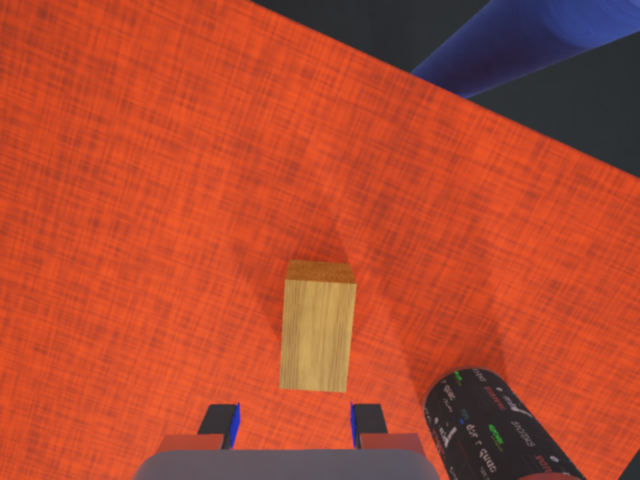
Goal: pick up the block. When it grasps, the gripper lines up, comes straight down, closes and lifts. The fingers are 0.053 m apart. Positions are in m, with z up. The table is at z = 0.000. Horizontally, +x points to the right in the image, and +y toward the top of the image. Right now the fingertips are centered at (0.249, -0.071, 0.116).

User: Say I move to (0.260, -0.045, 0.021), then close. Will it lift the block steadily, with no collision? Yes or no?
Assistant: Yes

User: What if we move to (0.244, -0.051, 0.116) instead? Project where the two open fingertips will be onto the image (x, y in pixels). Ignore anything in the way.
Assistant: (228, 375) and (341, 375)

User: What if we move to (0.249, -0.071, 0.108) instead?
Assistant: (243, 400) and (348, 400)
